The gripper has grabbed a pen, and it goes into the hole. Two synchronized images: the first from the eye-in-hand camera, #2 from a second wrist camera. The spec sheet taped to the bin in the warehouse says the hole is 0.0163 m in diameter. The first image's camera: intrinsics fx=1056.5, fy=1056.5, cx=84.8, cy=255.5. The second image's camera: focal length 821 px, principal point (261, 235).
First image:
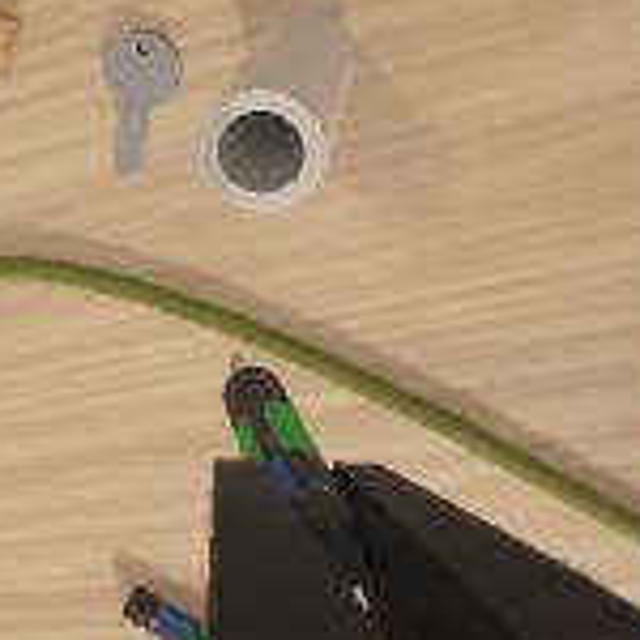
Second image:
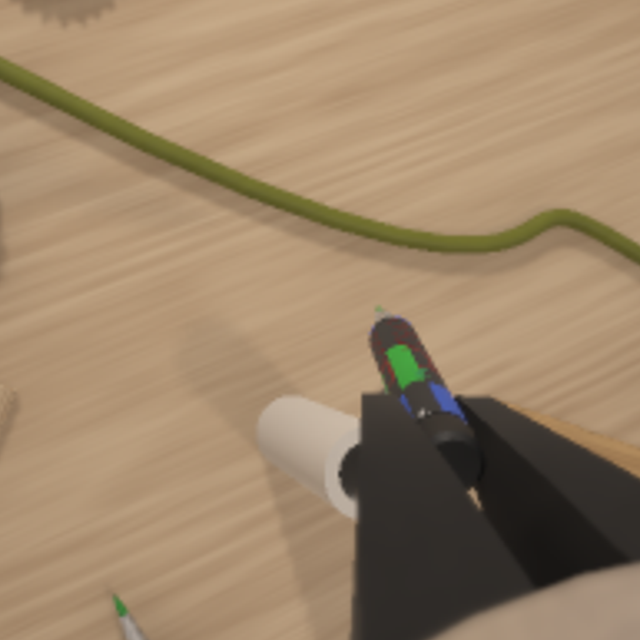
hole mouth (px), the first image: (260, 152)
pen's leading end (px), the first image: (234, 355)
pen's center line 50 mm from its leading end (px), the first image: (275, 445)
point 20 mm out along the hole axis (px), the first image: (243, 192)
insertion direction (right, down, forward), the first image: [0.29, -0.42, 0.86]
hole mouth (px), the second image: (368, 473)
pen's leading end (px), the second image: (378, 308)
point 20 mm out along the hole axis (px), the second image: (401, 490)
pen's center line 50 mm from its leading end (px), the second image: (410, 377)
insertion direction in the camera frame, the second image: [-0.27, 0.07, 0.96]
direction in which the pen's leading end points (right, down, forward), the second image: [0.01, -0.19, 0.98]
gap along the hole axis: 3 mm
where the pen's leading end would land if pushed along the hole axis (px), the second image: (373, 308)
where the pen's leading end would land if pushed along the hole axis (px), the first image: (237, 347)
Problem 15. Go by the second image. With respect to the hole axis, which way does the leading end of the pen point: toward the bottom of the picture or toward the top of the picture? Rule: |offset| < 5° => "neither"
up
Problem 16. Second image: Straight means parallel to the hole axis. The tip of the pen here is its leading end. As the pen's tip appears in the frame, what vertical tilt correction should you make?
Tip tilted down
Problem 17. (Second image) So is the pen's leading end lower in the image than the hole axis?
no
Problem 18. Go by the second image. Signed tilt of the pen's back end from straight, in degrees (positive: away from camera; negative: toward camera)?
-11°
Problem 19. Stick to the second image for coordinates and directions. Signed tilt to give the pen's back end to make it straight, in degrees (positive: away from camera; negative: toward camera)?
+11°
